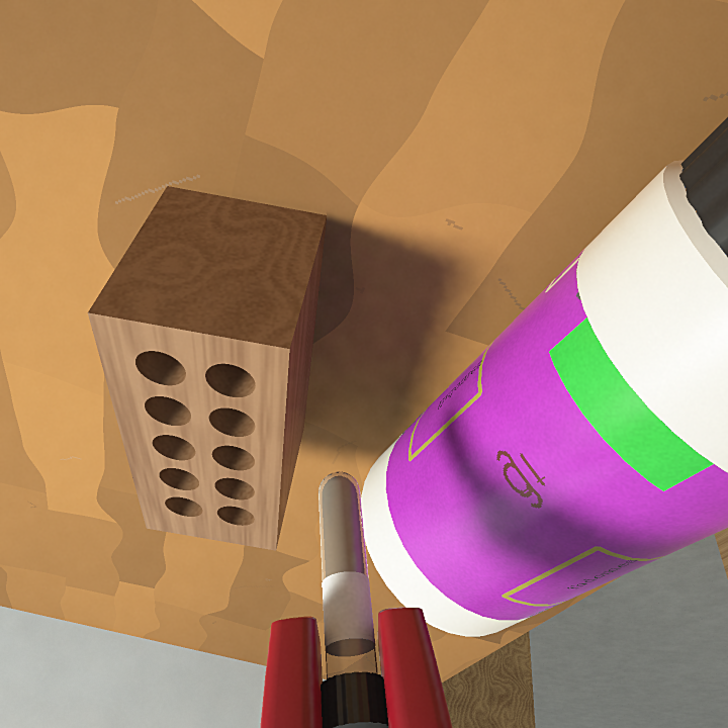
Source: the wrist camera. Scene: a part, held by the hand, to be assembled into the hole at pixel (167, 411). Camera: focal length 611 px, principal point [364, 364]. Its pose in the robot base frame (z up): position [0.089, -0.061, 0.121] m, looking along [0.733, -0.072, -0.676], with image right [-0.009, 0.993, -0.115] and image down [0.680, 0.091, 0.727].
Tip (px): [338, 475]
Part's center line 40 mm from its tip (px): [353, 691]
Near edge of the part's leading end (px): [340, 470]
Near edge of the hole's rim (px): [169, 397]
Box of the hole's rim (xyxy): [144, 396, 191, 425]
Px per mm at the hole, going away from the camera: 2.7
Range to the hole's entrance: 13.9 cm
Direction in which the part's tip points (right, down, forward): [-0.09, -0.72, 0.69]
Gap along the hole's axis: 10.5 mm
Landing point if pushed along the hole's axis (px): [345, 433]

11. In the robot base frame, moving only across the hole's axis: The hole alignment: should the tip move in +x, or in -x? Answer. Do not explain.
-x

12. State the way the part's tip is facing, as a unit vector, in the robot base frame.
[0.01, -0.20, -0.98]

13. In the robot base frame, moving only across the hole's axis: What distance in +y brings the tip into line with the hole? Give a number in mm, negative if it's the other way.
-38.6

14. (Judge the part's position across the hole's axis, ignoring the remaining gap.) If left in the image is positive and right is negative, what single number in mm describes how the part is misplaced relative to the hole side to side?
-37.5 mm

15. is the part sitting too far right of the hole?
yes

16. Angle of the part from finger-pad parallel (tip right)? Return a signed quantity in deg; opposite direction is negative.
0

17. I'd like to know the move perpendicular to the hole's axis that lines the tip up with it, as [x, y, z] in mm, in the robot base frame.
[-1.6, -38.6, 0.0]

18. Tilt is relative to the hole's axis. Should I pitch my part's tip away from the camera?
No.
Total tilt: 12°
